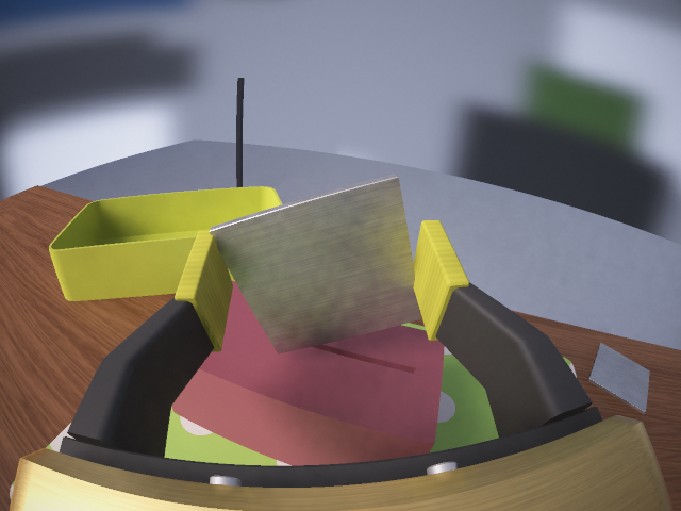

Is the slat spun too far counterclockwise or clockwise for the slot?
Counterclockwise

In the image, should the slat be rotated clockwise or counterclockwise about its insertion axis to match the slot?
clockwise

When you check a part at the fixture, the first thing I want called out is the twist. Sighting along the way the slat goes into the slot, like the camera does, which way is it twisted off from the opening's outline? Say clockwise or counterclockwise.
counterclockwise

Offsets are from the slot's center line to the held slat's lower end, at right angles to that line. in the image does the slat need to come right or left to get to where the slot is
right

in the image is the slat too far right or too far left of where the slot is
too far left

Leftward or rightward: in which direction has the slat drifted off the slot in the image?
Leftward

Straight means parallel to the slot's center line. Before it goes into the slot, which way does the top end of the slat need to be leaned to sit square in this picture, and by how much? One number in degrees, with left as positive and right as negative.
-18°

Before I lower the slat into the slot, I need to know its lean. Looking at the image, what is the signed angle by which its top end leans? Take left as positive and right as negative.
18°

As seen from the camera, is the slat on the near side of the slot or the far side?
near

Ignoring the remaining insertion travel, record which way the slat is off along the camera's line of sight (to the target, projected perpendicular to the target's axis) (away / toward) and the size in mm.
Toward, 4.8 mm

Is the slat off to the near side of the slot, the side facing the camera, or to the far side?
near

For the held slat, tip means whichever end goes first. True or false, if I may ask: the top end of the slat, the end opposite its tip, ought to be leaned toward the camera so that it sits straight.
False

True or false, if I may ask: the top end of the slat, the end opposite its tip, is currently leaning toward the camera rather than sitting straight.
True
